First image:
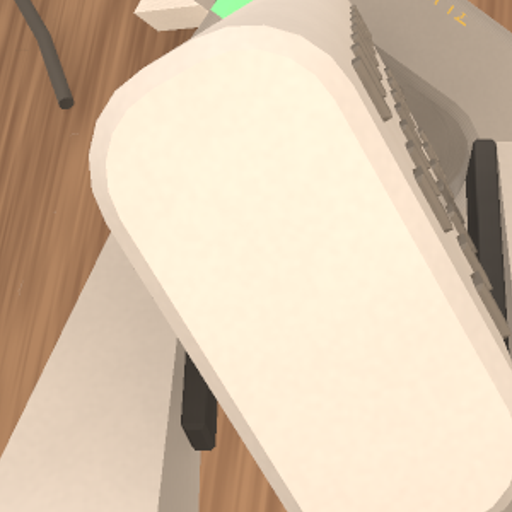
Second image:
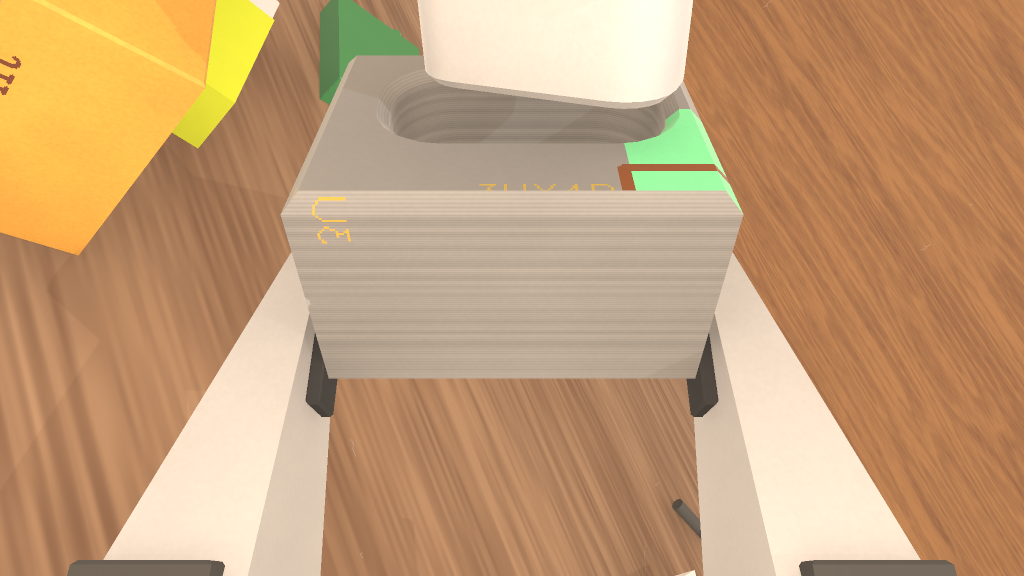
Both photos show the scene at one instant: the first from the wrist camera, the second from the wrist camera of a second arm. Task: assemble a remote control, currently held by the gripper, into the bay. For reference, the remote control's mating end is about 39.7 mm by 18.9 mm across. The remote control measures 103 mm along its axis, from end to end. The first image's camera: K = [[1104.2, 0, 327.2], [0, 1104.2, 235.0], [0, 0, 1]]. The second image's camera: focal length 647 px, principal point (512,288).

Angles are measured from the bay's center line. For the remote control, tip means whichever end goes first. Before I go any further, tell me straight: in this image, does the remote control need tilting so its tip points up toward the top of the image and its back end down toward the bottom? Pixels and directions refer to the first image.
No
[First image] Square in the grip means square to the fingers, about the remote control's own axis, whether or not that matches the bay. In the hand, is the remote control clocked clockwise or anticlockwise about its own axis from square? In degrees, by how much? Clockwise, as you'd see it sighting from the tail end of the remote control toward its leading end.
anticlockwise, 29 degrees
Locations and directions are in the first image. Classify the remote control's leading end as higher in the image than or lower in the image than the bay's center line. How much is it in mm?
higher, 4.2 mm
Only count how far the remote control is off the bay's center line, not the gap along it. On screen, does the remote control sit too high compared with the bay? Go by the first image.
Yes
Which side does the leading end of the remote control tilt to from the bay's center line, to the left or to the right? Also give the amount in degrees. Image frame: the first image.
right, 2 degrees
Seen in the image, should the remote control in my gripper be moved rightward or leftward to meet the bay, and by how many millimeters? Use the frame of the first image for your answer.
Rightward, 1.2 mm
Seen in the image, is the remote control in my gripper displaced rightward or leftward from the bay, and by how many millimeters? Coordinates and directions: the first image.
Leftward, 1.2 mm
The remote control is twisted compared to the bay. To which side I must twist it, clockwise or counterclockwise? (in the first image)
Counterclockwise
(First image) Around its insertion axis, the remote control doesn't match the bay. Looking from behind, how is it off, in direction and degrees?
Clockwise by 25°
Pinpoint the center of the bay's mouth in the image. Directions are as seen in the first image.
(342,126)
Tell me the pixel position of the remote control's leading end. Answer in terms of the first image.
(335,101)
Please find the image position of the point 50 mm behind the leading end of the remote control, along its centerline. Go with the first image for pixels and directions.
(330,162)
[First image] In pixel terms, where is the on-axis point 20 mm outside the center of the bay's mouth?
(346,133)
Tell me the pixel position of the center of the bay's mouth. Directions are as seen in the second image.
(527,100)
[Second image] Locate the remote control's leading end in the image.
(550,80)
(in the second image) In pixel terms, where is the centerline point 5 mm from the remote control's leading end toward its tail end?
(550,46)
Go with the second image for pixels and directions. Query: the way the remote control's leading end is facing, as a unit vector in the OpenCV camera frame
[0.03, 0.81, 0.59]
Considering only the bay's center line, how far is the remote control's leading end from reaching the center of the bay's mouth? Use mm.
4.7 mm
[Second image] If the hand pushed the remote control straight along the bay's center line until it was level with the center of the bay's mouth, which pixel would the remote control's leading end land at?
(548,108)
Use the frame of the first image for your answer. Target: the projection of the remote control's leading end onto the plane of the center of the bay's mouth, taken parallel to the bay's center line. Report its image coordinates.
(334,100)
